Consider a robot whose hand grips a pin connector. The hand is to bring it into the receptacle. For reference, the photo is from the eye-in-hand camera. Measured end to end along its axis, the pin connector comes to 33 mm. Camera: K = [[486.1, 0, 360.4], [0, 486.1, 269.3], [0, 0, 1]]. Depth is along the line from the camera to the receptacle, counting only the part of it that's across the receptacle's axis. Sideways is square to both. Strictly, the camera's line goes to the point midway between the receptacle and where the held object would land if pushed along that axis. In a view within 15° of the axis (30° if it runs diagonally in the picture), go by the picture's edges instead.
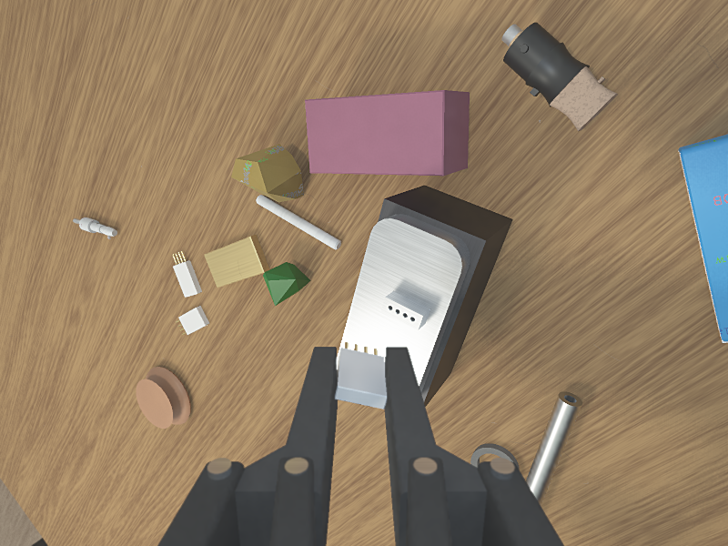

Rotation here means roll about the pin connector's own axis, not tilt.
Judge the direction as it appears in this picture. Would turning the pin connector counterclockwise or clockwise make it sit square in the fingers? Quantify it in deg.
13° counterclockwise
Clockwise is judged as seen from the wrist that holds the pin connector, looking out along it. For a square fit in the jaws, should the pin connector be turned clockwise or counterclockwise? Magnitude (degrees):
13° counterclockwise
